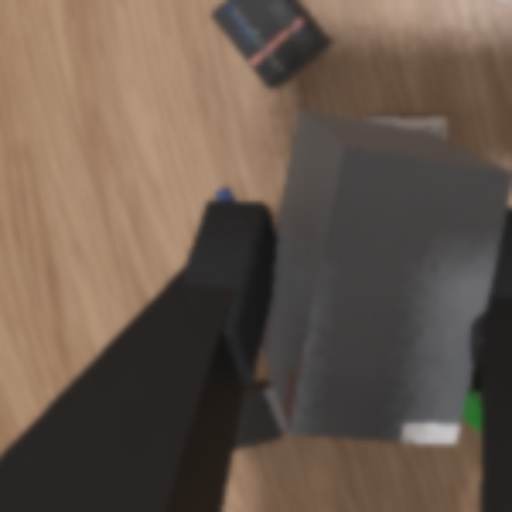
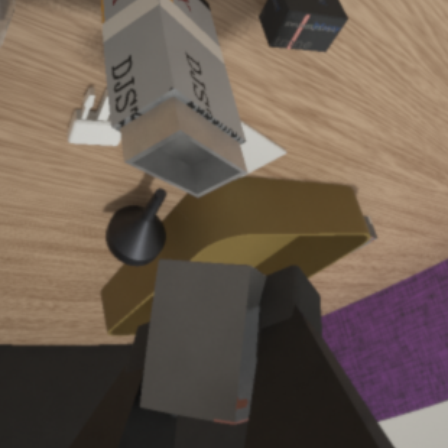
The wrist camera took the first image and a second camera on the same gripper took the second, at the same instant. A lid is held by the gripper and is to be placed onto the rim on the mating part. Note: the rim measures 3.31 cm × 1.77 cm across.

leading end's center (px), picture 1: (343, 235)
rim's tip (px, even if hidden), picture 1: (376, 233)
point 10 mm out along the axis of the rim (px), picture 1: (369, 244)
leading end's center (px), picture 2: (231, 277)
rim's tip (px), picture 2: (190, 167)
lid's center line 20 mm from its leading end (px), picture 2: (222, 356)
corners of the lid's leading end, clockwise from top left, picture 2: (159, 258), (251, 264), (290, 291), (217, 286)
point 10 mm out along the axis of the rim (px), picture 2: (197, 201)
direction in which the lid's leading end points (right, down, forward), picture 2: [0.09, -0.93, 0.36]
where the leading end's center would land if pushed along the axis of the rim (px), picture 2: (205, 172)
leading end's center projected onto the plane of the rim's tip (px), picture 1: (370, 203)
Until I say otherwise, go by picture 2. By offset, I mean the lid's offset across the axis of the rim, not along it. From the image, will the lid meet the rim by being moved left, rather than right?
Yes
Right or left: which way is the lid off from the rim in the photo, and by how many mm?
Right, 3.8 mm
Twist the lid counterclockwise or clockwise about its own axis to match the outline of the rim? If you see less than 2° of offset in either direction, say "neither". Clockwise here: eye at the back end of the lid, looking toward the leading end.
counterclockwise
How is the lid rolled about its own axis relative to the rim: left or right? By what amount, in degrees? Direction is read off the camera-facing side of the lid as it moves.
12° right
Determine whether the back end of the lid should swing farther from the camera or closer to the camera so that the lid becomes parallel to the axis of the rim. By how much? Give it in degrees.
7° closer
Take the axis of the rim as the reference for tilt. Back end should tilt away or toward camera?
toward
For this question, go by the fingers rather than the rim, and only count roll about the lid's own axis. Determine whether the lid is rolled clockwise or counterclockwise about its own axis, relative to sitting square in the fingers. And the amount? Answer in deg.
13° clockwise
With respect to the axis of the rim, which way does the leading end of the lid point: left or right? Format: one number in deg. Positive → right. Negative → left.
21
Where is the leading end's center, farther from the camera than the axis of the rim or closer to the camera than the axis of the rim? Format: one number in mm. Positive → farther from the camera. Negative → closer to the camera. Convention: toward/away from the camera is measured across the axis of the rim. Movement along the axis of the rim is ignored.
4.7
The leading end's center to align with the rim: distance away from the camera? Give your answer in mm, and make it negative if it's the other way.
-4.7
